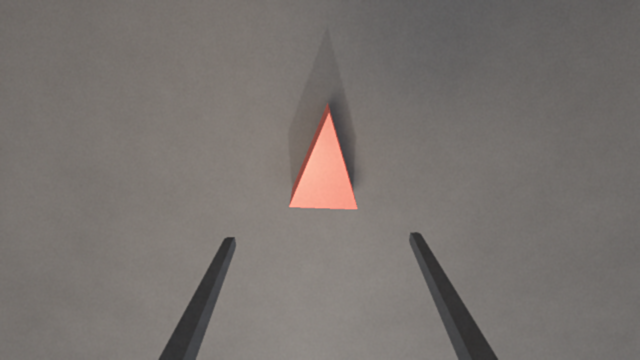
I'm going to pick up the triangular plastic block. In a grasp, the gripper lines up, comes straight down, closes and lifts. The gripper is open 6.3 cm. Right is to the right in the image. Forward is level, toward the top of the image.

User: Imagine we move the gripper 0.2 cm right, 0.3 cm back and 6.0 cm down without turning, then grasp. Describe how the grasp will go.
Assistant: A finger catches its edge, and pushes it aside.

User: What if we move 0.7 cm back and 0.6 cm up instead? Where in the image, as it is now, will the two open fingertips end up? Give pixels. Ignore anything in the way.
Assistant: (233, 267) and (411, 262)
